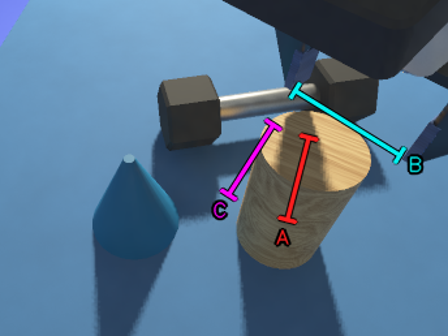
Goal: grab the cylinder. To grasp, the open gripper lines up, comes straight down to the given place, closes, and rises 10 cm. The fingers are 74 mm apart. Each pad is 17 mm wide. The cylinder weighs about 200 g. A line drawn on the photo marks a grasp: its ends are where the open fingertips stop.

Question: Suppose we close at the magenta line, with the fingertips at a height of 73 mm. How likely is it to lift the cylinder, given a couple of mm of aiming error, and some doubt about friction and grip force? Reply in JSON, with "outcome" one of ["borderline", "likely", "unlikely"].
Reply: {"outcome": "unlikely"}
